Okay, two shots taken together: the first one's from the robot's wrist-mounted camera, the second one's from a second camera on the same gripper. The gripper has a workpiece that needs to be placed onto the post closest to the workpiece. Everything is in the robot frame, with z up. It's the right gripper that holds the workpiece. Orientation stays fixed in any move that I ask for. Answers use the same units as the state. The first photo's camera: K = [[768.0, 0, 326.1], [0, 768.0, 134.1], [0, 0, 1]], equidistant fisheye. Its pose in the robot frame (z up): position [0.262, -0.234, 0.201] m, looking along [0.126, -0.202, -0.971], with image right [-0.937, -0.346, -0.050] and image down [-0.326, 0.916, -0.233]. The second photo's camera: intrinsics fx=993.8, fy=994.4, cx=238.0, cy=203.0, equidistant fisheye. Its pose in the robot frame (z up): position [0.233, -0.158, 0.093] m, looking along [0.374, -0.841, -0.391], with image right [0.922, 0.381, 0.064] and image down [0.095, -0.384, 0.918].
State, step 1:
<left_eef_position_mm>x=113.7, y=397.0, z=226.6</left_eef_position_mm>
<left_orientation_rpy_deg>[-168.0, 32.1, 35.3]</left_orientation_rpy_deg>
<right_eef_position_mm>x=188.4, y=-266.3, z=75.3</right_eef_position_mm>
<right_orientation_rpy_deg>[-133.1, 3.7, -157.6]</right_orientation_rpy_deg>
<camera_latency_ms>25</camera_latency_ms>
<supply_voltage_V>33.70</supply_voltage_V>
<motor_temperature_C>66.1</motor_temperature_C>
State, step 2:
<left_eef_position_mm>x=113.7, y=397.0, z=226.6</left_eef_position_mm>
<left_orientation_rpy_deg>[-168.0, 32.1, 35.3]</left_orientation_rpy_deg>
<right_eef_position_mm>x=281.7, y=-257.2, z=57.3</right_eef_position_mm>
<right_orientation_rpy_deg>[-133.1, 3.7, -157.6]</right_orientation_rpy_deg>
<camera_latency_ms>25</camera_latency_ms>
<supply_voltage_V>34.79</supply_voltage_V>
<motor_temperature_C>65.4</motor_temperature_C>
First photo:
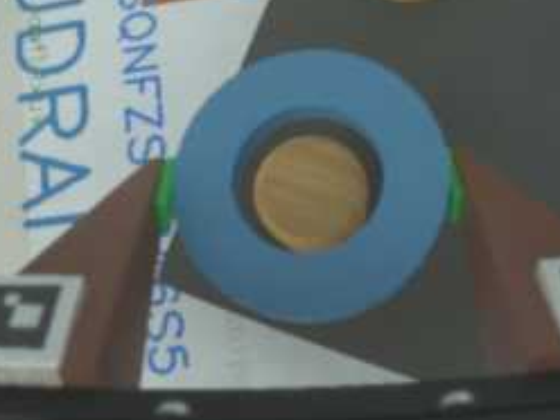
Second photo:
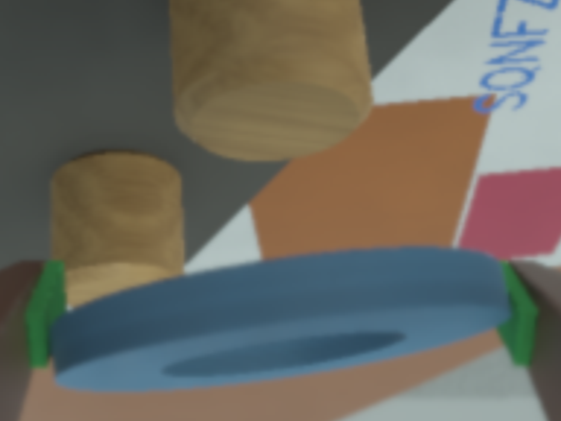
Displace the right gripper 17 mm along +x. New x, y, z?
x=298.7, y=-257.2, z=57.3

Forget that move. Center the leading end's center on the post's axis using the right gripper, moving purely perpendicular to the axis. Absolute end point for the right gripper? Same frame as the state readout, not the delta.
x=284.8, y=-259.7, z=57.3
